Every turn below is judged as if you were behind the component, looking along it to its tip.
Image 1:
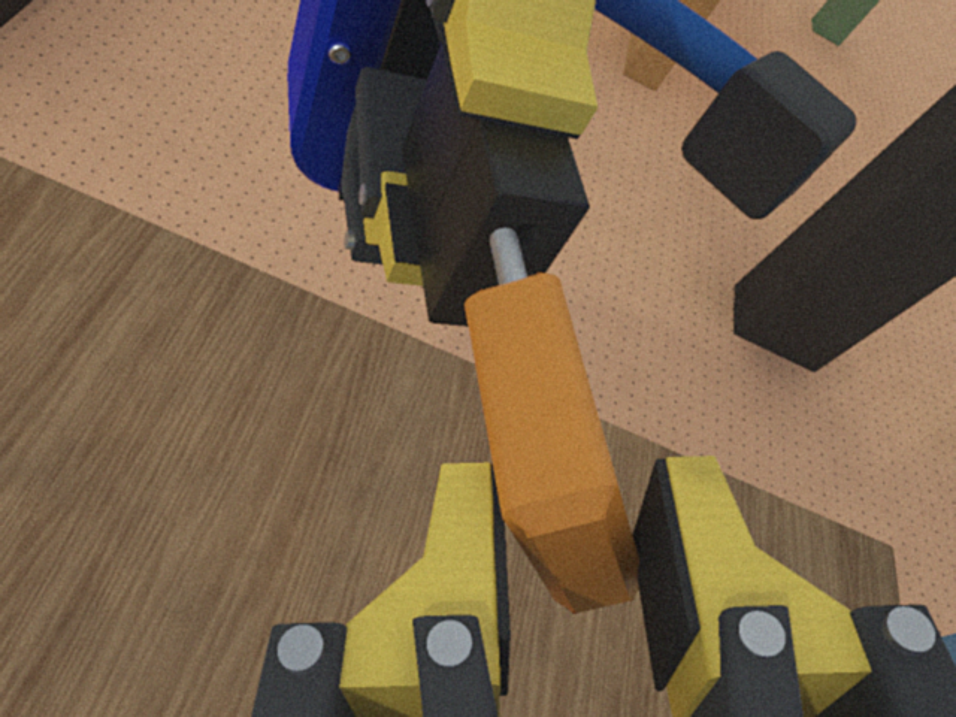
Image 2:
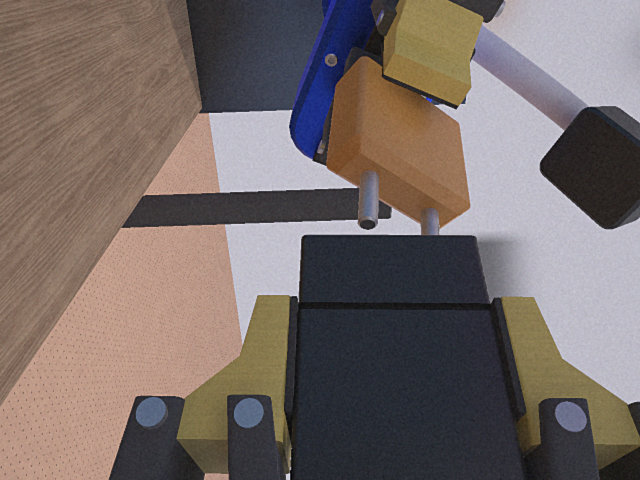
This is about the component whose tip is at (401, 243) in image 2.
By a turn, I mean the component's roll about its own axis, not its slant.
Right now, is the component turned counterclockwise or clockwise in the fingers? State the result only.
counterclockwise
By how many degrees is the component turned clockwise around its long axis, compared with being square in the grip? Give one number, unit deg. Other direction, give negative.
-14
